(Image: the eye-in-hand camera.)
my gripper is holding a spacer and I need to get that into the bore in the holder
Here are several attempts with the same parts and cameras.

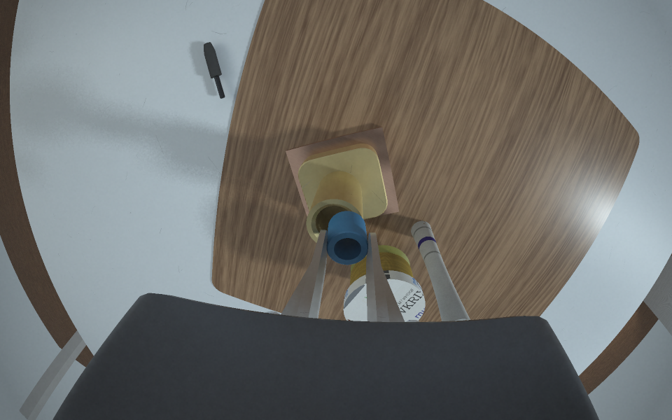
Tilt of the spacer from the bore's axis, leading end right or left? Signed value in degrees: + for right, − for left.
-3
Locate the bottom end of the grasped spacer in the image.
(346, 227)
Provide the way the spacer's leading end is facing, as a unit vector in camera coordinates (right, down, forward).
[0.01, -0.47, 0.88]
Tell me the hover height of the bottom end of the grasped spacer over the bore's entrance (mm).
1.3

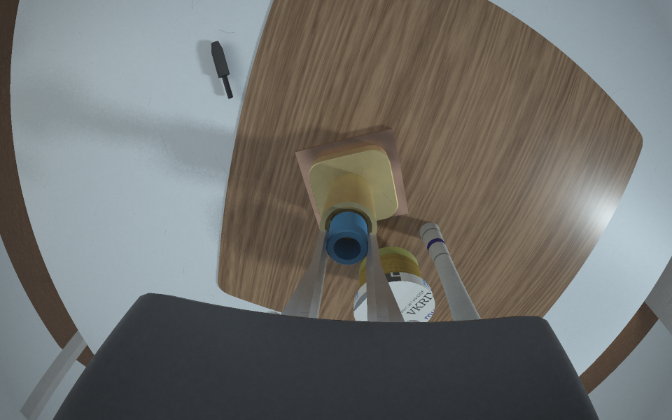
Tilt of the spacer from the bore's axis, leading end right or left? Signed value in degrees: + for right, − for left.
0
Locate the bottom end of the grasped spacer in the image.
(348, 228)
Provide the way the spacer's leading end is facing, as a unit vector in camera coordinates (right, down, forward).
[0.06, -0.42, 0.90]
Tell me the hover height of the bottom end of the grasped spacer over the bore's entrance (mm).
0.2

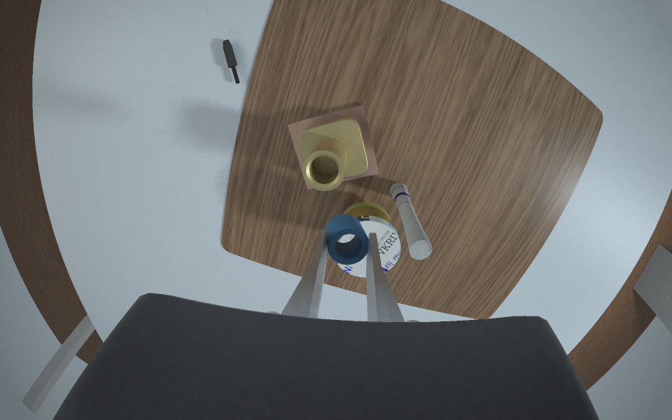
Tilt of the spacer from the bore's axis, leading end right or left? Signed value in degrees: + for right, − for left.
-7
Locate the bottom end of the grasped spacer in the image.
(343, 231)
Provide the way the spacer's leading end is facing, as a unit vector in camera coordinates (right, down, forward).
[-0.09, -0.29, 0.95]
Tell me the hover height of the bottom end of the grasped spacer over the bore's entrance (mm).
58.5

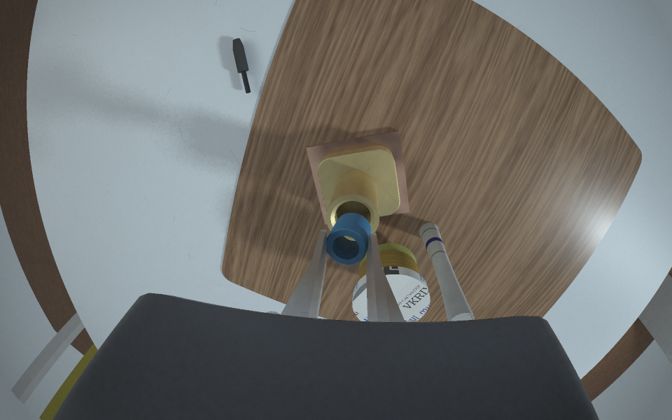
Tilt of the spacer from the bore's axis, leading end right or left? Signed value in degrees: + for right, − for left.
7
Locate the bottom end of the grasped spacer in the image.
(352, 230)
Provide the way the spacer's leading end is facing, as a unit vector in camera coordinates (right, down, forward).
[0.22, -0.36, 0.90]
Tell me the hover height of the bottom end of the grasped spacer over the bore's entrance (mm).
12.3

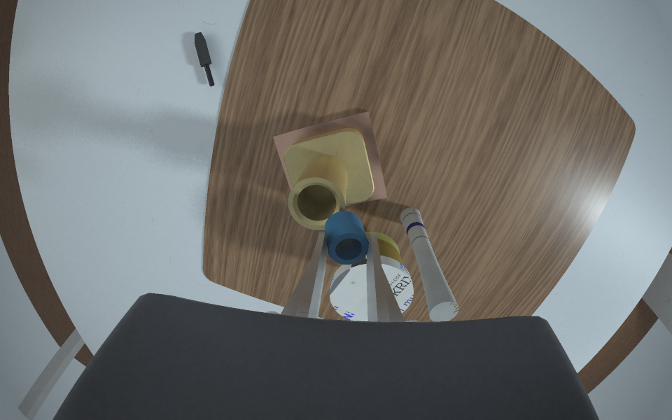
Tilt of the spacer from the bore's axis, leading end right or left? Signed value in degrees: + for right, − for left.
-11
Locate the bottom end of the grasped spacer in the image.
(343, 227)
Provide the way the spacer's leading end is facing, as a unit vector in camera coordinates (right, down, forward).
[-0.12, -0.48, 0.87]
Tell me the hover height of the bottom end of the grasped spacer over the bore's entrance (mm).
4.3

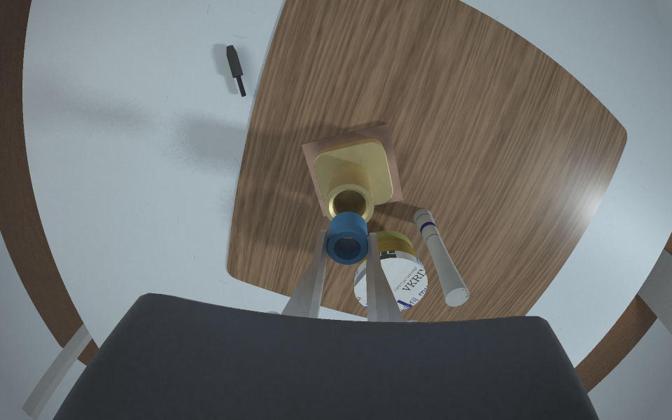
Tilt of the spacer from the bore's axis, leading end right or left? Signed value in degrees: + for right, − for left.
0
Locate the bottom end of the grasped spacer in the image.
(348, 228)
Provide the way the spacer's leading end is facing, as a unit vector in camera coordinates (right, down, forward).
[0.06, -0.43, 0.90]
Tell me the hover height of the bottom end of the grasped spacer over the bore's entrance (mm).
26.1

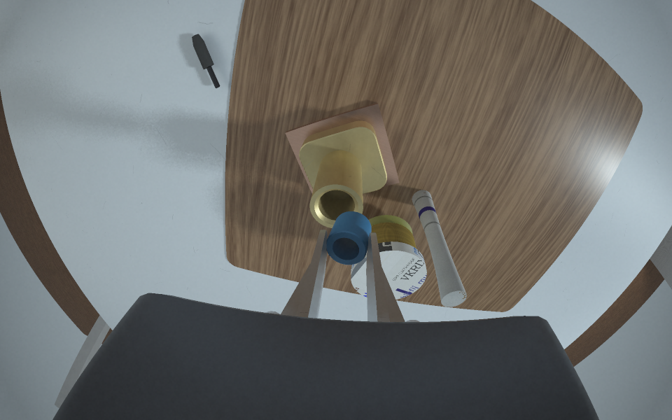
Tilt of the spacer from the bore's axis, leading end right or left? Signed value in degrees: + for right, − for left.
10
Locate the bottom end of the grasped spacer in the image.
(352, 227)
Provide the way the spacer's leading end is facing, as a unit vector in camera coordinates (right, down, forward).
[0.22, -0.46, 0.86]
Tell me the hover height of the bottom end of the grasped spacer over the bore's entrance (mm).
15.3

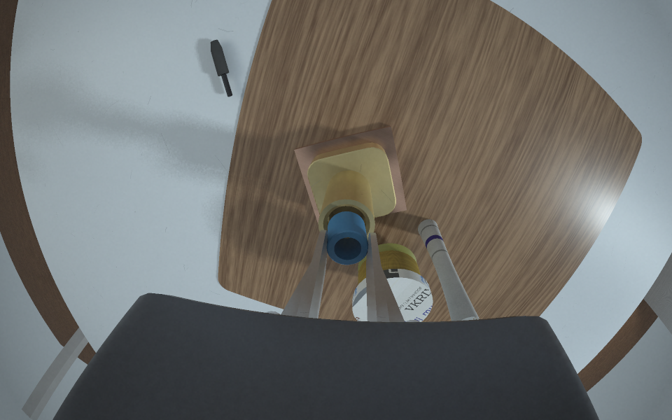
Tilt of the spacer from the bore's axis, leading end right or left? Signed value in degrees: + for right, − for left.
-4
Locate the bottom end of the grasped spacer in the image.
(346, 228)
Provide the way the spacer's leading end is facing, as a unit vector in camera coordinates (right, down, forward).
[0.00, -0.44, 0.90]
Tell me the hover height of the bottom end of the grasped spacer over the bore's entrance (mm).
2.6
